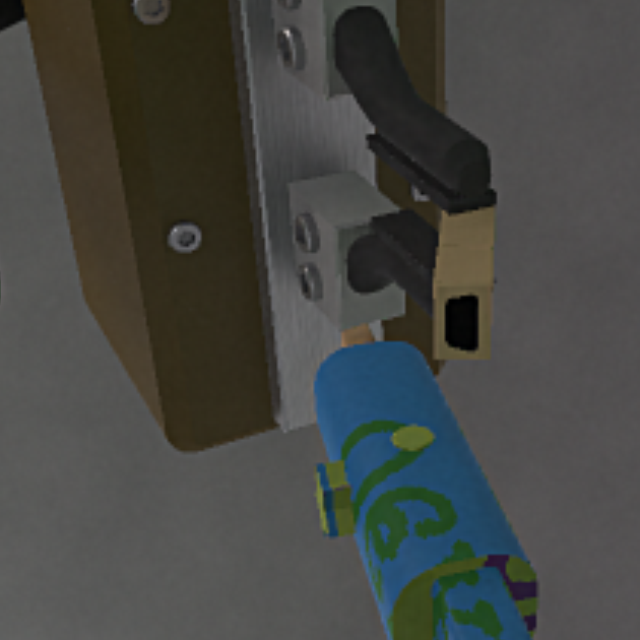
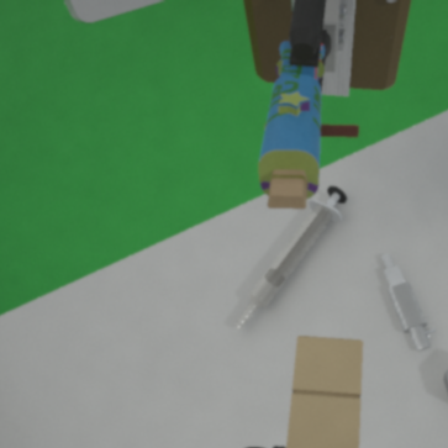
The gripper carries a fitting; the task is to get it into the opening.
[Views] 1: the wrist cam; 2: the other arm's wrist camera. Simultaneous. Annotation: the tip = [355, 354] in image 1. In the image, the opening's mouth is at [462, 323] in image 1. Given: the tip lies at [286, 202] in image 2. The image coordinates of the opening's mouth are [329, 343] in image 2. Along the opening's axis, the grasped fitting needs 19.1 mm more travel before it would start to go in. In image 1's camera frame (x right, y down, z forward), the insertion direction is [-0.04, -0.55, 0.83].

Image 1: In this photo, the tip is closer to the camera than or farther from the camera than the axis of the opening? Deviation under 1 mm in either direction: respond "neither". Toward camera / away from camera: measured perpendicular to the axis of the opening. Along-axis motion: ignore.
closer
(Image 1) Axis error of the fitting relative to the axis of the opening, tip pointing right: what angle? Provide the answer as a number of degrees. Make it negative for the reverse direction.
-17
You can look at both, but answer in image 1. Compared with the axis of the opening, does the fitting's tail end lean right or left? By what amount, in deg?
right, 17°
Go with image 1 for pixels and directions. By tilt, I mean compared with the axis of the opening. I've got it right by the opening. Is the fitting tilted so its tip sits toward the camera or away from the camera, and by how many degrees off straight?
Tip away from the camera, 6°
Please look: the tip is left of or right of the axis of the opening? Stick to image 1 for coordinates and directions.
left
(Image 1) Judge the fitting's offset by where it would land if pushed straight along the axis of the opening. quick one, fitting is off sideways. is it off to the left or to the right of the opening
to the left
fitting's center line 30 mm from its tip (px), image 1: [444, 565]
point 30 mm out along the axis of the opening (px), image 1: [446, 507]
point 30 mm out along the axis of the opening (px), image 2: [340, 183]
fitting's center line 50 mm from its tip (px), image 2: [300, 69]
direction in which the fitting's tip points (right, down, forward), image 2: [-0.01, 0.73, -0.68]
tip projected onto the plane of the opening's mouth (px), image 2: [271, 318]
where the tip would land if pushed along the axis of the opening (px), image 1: [378, 252]
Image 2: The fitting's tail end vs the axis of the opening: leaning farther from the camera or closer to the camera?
farther
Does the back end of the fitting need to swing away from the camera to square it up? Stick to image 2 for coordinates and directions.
No
